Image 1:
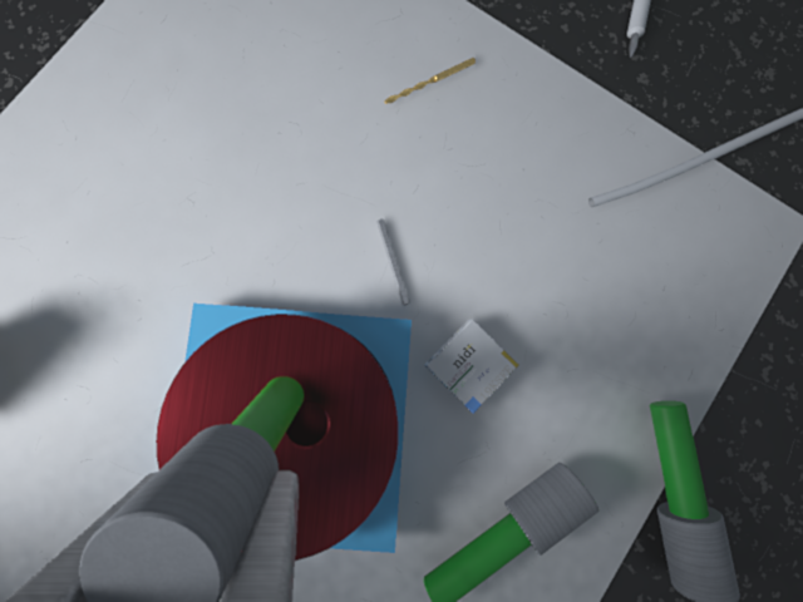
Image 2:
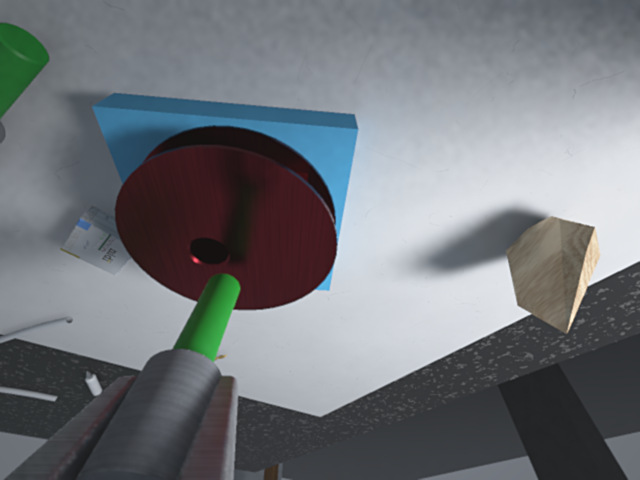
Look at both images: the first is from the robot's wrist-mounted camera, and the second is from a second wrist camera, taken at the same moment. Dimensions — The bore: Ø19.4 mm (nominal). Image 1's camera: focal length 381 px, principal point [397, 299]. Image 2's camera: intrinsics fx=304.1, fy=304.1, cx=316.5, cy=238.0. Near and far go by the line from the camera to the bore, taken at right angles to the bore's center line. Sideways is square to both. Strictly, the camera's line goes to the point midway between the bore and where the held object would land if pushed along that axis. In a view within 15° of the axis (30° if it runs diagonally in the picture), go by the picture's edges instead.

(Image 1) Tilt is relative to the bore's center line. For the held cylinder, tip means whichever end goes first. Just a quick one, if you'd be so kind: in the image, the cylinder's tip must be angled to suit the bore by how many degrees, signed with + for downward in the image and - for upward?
+15°
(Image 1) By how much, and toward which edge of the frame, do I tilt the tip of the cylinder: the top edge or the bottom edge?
15° toward the bottom edge
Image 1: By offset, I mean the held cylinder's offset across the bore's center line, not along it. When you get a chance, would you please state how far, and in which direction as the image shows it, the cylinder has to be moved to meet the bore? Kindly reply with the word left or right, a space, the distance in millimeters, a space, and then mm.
right 7 mm
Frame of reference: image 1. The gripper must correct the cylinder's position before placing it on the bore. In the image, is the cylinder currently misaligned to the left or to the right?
To the left
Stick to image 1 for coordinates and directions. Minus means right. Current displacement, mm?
7 mm
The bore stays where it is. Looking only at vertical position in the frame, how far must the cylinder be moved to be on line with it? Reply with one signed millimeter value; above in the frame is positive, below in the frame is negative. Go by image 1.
-14 mm
